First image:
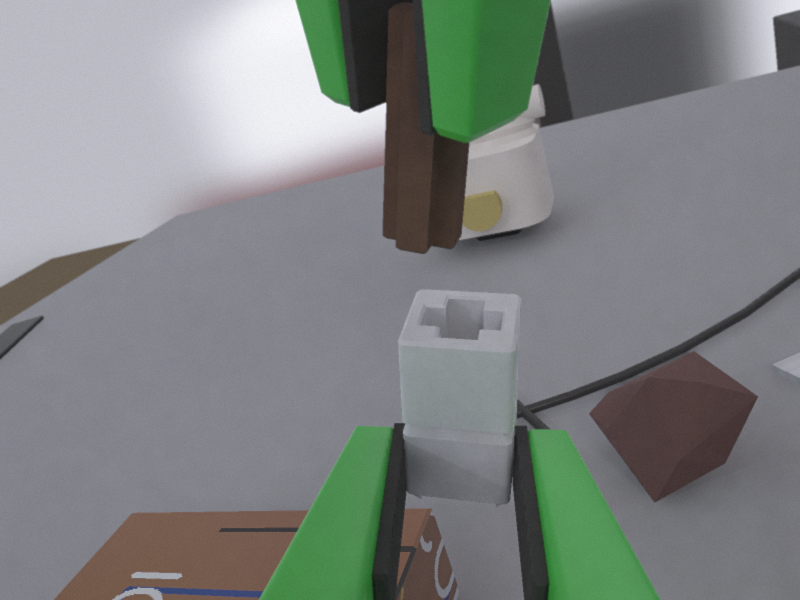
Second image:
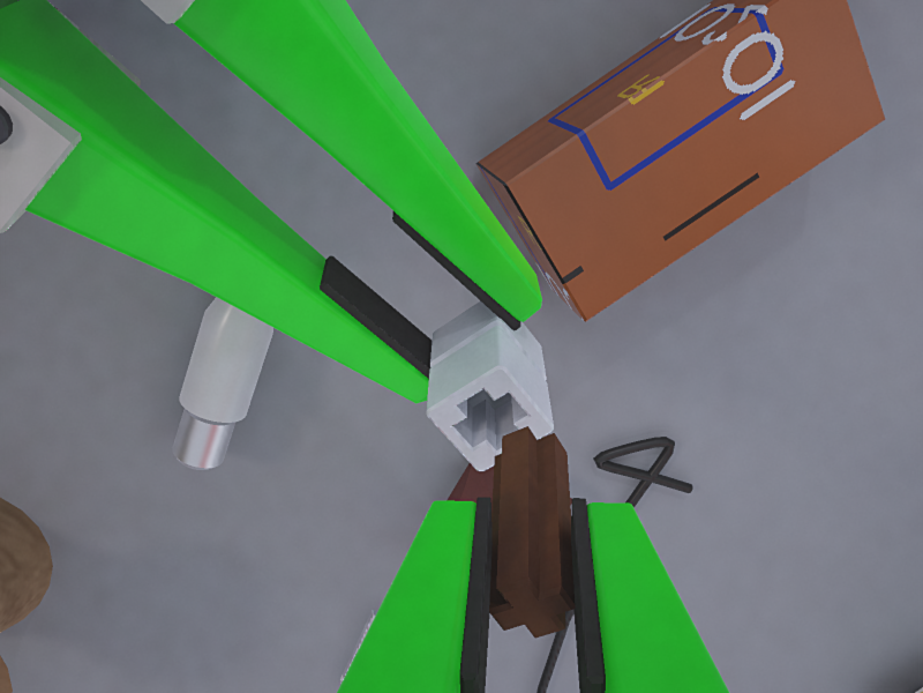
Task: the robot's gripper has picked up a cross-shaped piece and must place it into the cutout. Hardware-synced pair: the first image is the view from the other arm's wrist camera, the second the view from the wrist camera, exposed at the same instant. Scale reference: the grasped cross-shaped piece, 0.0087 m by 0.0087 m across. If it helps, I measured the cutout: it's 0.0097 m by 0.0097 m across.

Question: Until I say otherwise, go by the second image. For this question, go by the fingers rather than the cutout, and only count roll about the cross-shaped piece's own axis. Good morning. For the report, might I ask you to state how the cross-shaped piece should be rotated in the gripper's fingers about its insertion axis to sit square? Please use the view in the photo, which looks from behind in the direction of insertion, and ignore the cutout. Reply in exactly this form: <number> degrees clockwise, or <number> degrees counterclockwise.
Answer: 27 degrees clockwise
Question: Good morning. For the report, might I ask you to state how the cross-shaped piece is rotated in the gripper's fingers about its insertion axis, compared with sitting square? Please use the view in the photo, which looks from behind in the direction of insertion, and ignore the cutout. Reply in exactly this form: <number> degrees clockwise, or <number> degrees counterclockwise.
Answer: 27 degrees counterclockwise
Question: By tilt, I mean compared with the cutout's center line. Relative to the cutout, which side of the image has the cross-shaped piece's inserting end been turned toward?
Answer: Right
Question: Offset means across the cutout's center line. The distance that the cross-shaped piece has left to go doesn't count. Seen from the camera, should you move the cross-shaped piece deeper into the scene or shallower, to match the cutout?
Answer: Deeper
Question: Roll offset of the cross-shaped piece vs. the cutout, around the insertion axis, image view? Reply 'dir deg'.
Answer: cw 7
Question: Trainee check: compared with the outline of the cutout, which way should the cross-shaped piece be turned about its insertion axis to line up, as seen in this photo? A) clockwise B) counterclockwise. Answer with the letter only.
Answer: B
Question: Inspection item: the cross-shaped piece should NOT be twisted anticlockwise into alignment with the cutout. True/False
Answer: False
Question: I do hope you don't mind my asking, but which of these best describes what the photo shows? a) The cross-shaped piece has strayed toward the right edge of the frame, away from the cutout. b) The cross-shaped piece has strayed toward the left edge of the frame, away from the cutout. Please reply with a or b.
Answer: a
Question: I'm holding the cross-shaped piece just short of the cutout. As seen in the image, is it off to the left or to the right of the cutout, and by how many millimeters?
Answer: To the right, 5 mm
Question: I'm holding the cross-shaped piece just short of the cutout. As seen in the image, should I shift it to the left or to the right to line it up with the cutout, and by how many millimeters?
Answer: To the left, 5 mm
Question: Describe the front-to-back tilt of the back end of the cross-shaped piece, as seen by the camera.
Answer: Leaning away from the camera
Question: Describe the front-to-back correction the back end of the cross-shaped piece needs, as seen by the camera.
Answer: Leaning toward the camera
